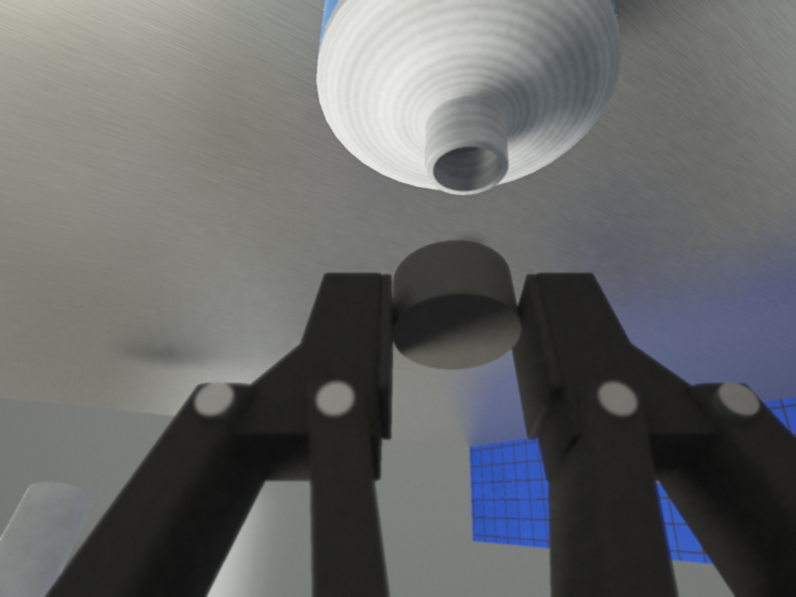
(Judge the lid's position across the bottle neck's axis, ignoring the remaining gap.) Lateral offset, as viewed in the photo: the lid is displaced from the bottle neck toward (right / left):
Left
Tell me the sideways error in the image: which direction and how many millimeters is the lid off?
Left, 4 mm
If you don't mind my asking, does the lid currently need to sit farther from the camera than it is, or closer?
closer
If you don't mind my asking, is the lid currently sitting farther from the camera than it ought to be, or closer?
farther
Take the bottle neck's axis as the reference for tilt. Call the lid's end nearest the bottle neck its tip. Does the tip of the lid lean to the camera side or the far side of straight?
It leans to the far side, by 16°.
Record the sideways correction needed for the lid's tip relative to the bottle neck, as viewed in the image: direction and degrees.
Right, 3°
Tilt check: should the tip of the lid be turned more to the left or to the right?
right
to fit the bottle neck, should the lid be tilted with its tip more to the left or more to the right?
right
